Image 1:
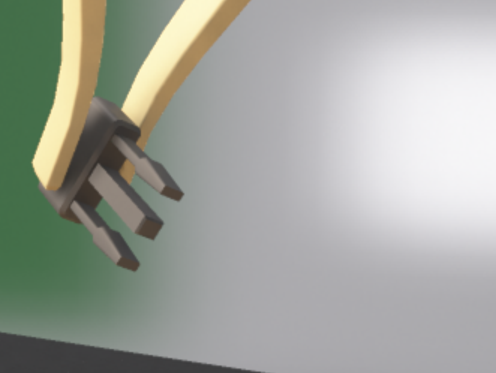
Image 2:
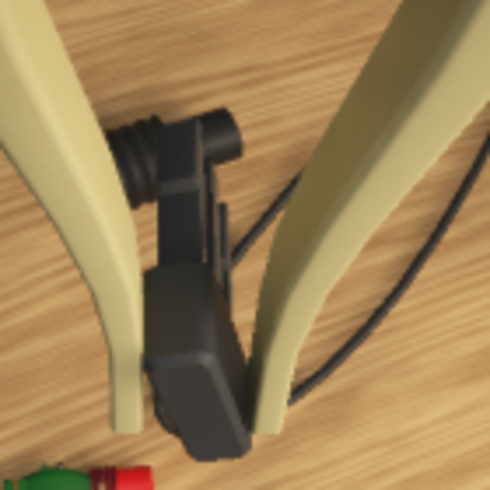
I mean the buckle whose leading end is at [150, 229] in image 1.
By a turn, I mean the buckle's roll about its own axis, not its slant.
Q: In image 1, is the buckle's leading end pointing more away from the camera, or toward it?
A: Toward
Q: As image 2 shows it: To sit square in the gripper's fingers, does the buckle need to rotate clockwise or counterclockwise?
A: Clockwise
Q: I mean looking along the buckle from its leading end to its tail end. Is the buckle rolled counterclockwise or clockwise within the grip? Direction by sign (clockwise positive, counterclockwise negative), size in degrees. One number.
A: 16
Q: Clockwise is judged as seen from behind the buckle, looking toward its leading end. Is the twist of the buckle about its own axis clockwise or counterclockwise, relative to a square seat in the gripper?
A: Counterclockwise
